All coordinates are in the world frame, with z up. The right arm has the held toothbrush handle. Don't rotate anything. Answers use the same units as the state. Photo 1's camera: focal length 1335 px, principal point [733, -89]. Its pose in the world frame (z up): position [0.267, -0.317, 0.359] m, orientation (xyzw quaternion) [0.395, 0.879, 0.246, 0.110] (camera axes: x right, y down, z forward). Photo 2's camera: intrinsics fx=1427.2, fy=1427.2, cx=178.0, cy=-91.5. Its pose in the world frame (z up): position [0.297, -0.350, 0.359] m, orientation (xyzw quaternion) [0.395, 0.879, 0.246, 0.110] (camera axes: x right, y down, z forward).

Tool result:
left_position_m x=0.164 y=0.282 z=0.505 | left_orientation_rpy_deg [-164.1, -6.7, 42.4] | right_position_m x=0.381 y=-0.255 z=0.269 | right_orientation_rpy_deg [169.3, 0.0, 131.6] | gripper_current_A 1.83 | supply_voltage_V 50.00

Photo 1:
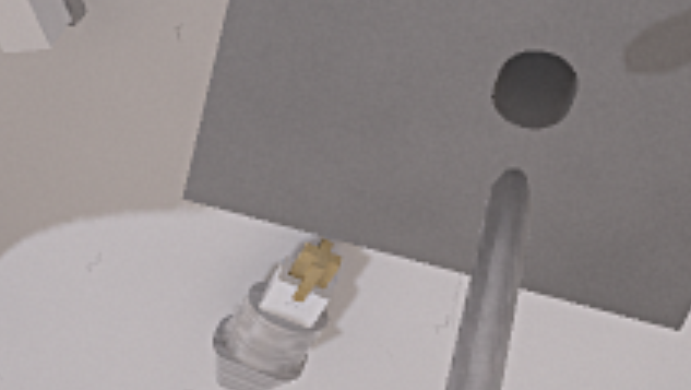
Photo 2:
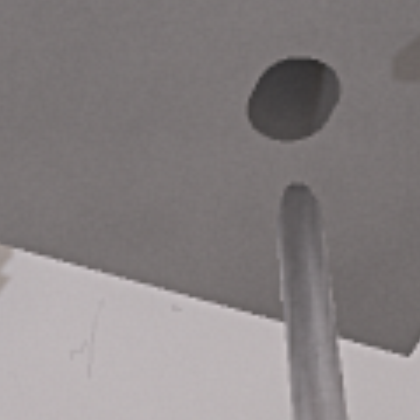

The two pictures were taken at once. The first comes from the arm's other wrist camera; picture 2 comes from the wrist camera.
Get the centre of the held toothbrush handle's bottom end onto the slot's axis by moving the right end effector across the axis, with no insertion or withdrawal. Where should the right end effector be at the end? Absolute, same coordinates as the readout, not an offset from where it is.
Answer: x=0.379 y=-0.256 z=0.269
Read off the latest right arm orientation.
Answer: [169.3, 0.0, 131.6]
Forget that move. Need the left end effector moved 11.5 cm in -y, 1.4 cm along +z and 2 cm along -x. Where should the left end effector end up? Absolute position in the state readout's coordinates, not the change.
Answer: x=0.144 y=0.167 z=0.519
